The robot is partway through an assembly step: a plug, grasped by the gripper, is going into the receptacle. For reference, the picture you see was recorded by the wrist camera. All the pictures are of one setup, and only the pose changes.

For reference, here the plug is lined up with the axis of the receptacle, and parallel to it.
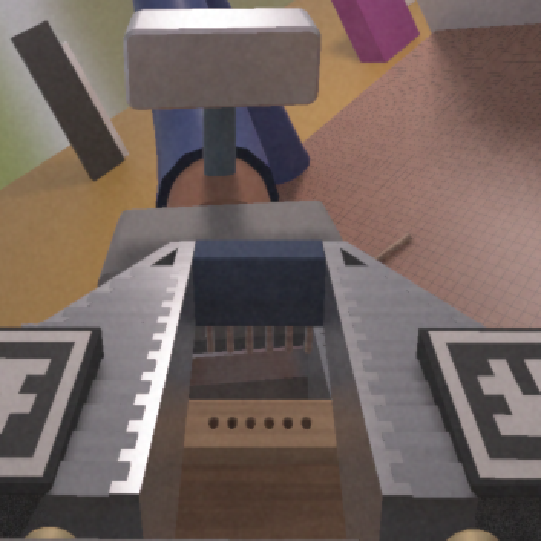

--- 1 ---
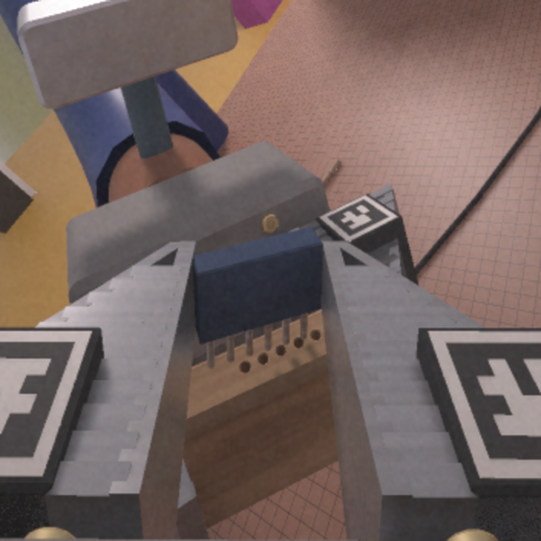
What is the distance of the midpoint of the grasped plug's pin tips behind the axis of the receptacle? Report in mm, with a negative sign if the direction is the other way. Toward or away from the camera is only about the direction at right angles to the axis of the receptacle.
-0.8
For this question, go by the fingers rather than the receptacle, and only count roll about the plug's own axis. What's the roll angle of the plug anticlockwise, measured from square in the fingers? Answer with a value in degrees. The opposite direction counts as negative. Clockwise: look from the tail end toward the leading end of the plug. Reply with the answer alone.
19
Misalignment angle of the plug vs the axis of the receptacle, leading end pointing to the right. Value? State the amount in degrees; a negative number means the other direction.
-11
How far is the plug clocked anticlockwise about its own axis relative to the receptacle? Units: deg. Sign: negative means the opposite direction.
1
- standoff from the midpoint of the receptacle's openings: 2.7 mm

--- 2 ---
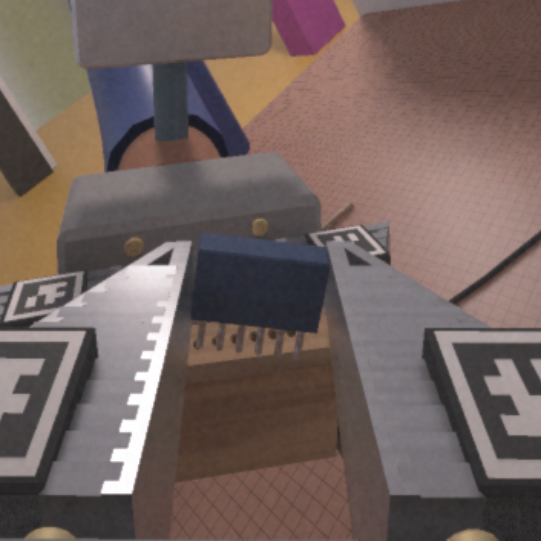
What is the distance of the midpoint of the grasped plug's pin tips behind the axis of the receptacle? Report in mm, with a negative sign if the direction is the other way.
-3.9
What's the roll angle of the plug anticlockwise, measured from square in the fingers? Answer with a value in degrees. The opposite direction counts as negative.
0
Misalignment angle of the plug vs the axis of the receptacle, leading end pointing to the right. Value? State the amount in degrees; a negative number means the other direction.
-8
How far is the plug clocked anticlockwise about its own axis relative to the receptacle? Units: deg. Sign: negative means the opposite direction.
-8
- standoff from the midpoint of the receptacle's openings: 1.4 mm
